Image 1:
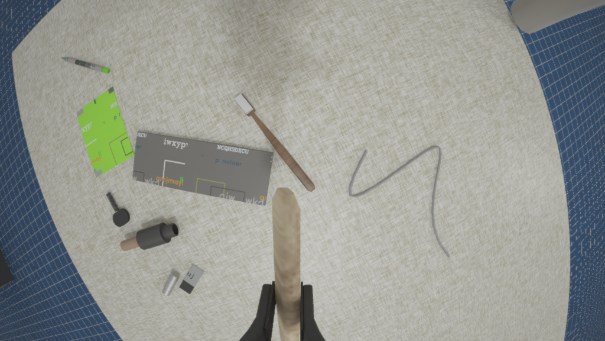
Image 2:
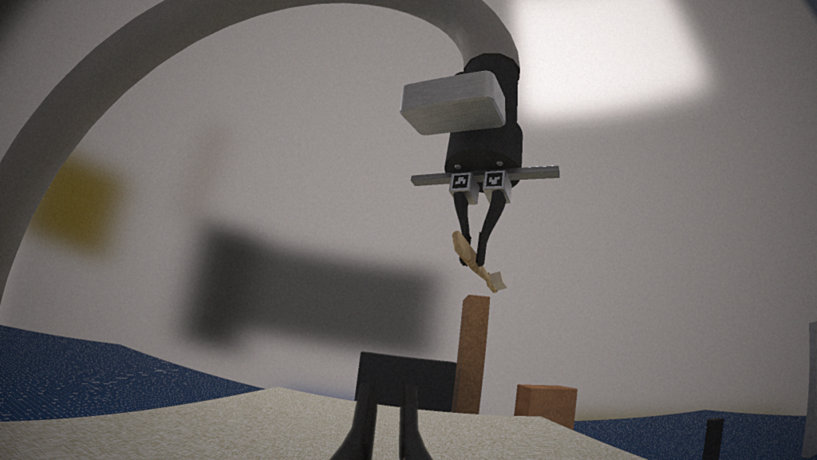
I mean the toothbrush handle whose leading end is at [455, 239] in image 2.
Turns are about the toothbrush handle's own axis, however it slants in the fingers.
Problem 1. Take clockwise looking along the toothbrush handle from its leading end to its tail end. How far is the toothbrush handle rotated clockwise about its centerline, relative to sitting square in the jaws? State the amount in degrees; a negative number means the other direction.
-17
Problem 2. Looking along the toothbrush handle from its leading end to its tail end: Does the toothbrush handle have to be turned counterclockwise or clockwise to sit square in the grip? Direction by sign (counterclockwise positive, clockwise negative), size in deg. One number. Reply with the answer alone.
-17
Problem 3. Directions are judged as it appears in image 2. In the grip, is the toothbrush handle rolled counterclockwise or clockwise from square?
Counterclockwise
